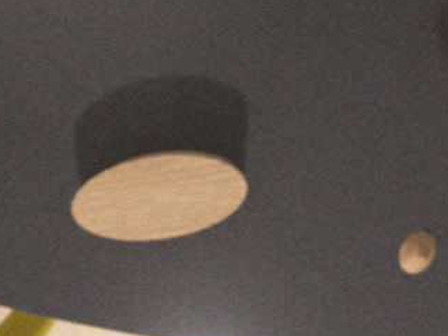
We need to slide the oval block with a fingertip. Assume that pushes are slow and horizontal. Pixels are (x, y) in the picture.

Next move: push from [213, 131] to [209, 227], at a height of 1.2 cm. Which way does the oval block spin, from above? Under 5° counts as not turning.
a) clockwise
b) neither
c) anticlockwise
a
